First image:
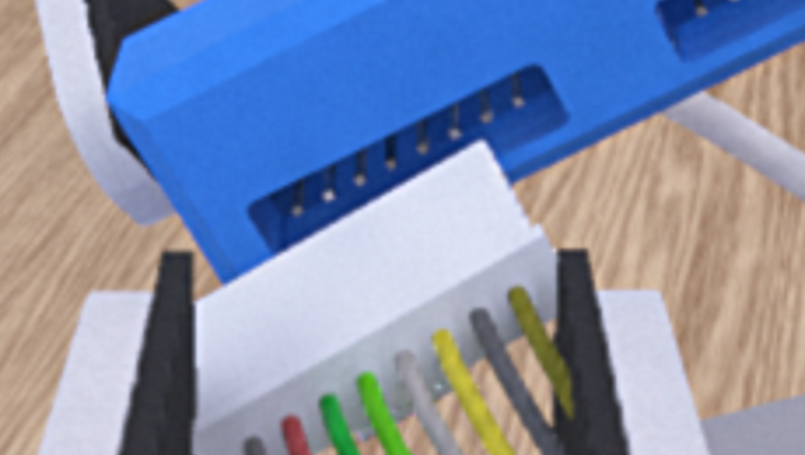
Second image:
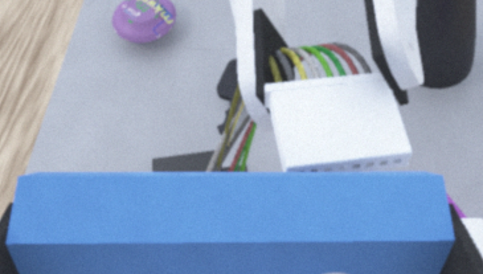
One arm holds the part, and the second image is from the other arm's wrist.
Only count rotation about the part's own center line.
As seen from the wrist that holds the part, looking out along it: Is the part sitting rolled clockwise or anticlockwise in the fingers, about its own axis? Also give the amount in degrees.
Anticlockwise, 29°
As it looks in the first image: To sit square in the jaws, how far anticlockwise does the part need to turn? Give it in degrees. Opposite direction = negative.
-29
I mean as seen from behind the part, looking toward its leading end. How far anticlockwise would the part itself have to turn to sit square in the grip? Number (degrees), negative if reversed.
-29
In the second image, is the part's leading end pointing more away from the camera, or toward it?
Toward
